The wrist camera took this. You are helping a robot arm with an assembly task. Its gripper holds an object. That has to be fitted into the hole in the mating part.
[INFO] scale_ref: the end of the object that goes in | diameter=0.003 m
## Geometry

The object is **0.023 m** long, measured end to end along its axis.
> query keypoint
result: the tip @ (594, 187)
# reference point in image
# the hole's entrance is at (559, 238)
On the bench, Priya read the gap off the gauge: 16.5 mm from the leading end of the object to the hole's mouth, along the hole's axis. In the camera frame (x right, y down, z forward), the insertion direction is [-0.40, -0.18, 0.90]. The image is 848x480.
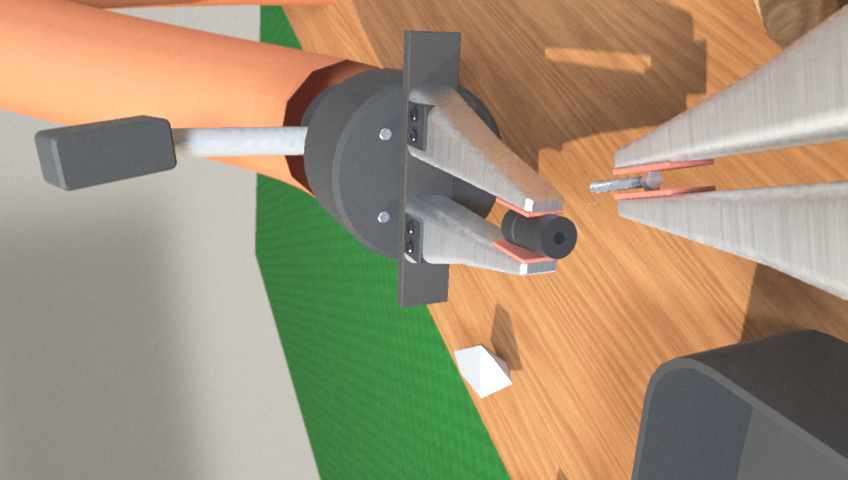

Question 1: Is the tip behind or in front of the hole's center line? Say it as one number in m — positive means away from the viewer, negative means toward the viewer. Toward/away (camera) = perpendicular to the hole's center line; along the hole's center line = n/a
-0.0055

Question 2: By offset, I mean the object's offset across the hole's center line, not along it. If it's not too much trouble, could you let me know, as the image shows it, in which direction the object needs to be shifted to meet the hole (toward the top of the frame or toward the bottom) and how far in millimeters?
Toward the bottom of the frame, 16.0 mm

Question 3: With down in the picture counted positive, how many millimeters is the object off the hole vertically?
-16.0 mm

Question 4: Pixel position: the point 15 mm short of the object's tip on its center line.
(632, 183)

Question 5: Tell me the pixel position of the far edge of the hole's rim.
(564, 239)

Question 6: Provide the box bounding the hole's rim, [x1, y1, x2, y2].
[553, 231, 564, 244]

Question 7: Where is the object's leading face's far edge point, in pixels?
(598, 188)

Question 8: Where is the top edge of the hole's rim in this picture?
(561, 231)

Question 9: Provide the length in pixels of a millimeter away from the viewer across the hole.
2.8

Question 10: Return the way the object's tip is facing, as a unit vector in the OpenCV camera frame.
[-0.41, 0.00, 0.91]

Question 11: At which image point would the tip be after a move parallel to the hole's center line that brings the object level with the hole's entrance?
(558, 180)

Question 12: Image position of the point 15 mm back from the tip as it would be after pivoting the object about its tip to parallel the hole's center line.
(631, 194)
